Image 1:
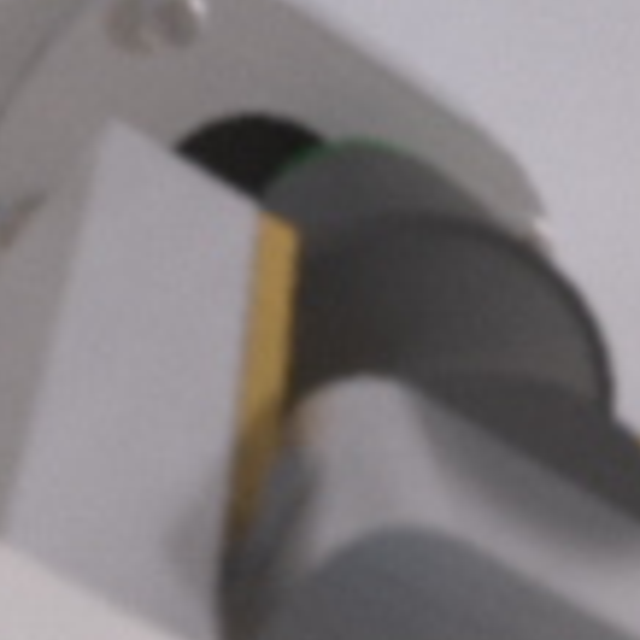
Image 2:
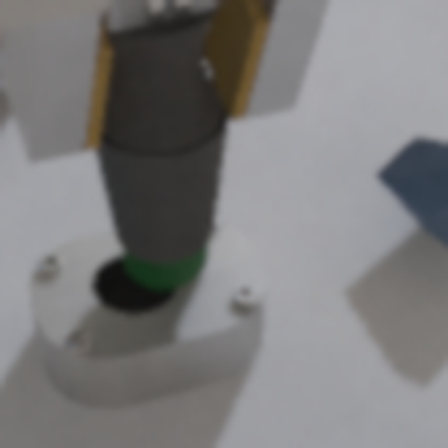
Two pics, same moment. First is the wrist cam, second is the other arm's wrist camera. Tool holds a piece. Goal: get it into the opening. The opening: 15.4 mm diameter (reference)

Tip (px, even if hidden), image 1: x=354, y=238
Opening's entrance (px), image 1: x=253, y=216
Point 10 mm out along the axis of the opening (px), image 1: x=262, y=254
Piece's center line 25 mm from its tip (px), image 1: x=389, y=352
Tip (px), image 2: x=166, y=259
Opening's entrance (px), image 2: x=134, y=282
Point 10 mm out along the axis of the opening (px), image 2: x=132, y=241
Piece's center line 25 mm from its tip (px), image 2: x=160, y=154
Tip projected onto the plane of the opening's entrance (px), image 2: x=166, y=262
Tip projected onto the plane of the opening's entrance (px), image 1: x=353, y=235
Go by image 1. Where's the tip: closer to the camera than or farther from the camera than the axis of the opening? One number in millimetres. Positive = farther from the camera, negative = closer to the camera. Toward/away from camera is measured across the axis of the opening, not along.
3.5
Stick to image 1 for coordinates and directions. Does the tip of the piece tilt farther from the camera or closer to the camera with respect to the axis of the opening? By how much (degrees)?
0.5° closer
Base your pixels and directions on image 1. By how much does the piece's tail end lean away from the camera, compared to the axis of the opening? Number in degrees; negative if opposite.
0.5
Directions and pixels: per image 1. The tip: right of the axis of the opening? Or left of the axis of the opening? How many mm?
6.4 mm right
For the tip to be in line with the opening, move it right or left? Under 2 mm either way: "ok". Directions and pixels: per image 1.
Left
